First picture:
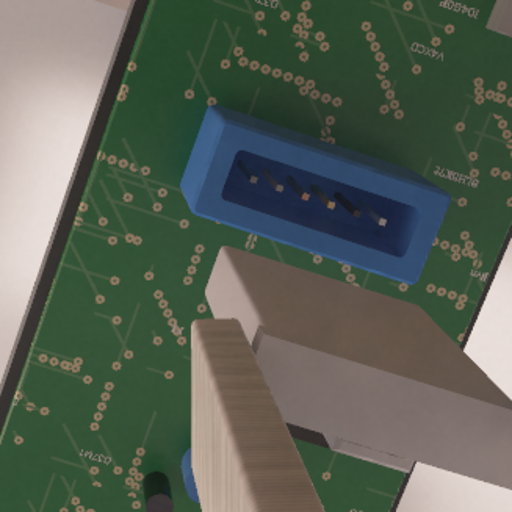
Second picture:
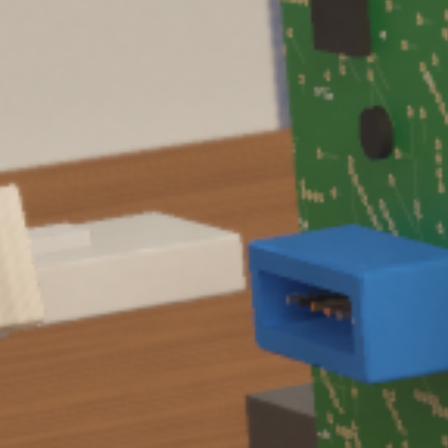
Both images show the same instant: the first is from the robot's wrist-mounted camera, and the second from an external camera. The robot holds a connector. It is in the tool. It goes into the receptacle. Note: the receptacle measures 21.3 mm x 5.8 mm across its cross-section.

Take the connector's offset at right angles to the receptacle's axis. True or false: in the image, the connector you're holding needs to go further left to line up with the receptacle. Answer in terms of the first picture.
False
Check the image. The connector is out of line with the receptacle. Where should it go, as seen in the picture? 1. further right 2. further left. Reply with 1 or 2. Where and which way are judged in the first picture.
1
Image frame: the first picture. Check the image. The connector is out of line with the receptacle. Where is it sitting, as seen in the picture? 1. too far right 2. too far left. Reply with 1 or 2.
2
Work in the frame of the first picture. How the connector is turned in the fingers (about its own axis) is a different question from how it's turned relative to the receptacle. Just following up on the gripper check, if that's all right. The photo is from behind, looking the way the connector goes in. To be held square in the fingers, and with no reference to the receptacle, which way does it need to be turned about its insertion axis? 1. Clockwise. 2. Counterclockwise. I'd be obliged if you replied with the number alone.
2
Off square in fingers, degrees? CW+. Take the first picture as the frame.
+19°
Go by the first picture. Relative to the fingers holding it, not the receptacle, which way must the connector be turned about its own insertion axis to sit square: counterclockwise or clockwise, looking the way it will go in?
Counterclockwise
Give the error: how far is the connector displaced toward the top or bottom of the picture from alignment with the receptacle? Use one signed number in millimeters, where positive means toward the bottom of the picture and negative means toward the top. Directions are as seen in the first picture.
+7.1 mm
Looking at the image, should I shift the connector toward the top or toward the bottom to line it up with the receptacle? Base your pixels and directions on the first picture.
Shift it toward the top of the image.
